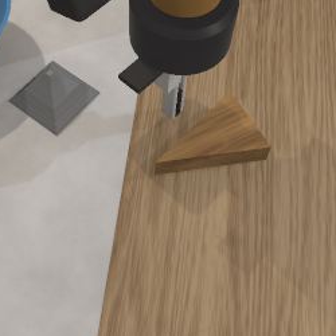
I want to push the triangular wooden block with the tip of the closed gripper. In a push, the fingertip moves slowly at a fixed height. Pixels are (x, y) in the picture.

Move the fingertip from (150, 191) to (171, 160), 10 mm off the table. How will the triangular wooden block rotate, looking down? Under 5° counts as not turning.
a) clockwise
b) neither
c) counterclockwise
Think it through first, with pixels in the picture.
In the picture, it goes mostly up.
The center of mass is at (217, 139).
The push's line passes left of the center of mass.
Pushing up, left of the center of mass, turns it clockwise.
Answer: a
